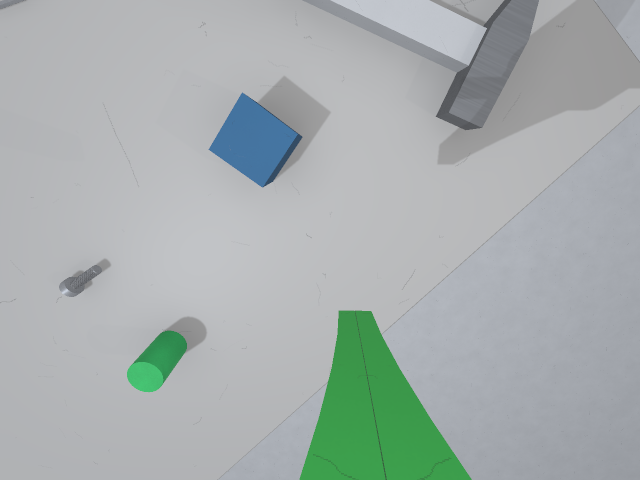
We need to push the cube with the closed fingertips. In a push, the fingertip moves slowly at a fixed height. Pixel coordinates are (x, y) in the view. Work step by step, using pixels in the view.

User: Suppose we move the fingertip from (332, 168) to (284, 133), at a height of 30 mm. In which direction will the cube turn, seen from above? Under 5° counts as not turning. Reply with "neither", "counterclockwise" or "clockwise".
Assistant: Center of mass: (259, 142)
Looking along the push, its line passes 15 mm right of the center of mass.
Pushing on the right turns it counterclockwise.
Answer: counterclockwise
